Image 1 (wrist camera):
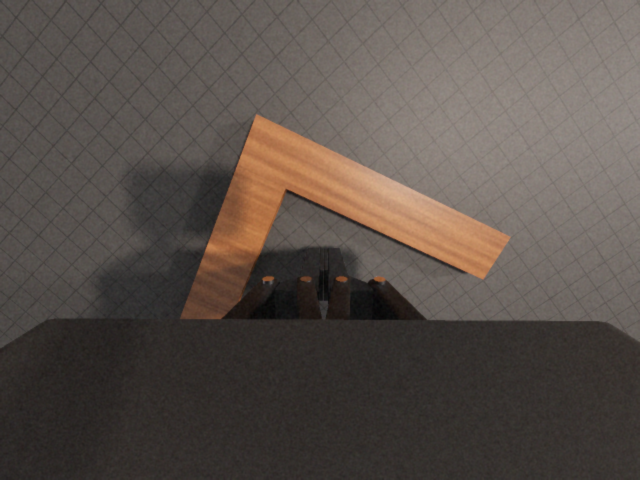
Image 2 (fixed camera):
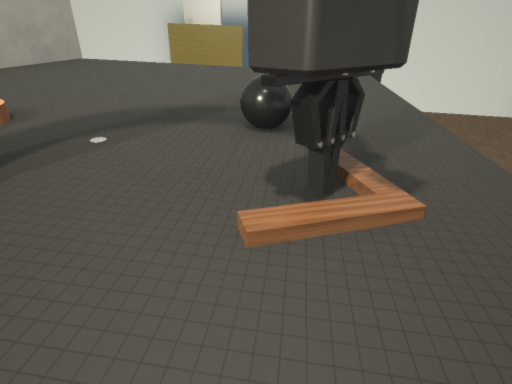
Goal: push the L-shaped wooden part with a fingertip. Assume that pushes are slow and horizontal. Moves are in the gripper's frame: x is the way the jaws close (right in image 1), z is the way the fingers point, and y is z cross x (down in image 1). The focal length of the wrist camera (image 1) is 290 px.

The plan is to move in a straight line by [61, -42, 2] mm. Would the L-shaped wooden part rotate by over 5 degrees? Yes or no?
Yes
